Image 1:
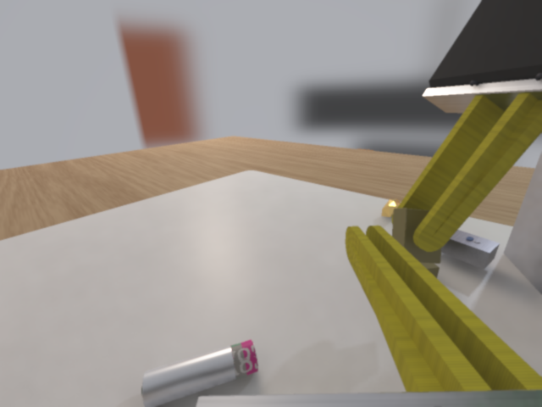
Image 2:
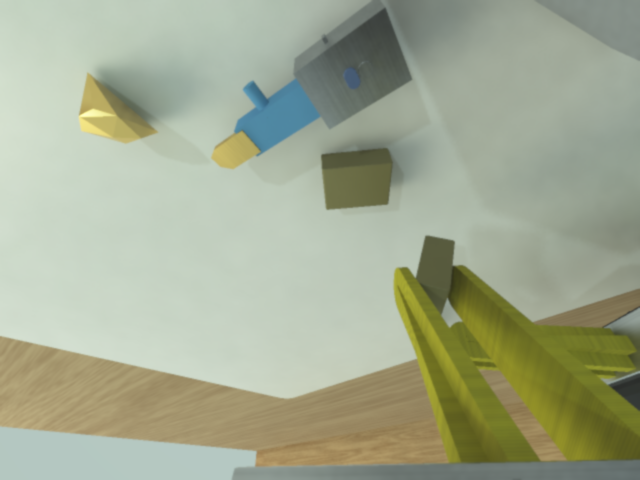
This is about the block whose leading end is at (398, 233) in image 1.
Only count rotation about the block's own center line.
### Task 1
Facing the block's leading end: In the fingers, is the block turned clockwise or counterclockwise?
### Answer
counterclockwise
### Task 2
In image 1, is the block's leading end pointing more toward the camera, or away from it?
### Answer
toward
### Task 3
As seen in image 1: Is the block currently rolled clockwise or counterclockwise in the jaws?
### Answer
counterclockwise
